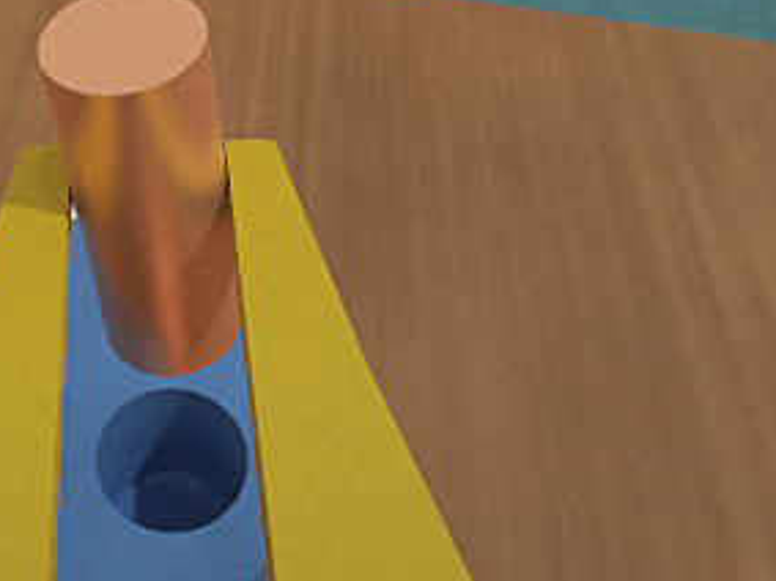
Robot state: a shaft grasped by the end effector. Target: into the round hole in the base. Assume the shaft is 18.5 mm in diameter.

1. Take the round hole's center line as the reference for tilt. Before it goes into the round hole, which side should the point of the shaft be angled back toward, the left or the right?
It should be angled back toward the left.
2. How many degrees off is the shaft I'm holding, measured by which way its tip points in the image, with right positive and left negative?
7°
